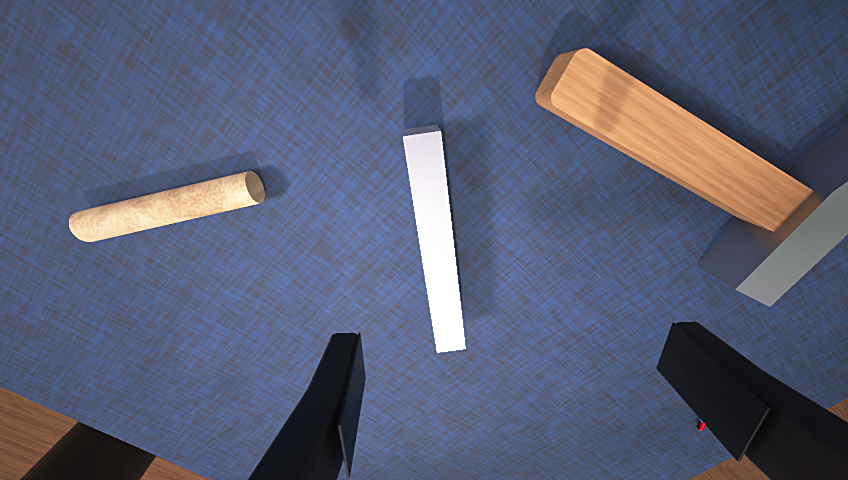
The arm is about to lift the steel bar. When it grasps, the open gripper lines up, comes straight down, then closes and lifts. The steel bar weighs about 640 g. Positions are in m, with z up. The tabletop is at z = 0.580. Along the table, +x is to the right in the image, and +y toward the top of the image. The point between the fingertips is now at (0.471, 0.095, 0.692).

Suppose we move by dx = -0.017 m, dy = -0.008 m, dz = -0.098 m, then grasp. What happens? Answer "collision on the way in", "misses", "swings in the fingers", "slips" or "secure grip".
secure grip
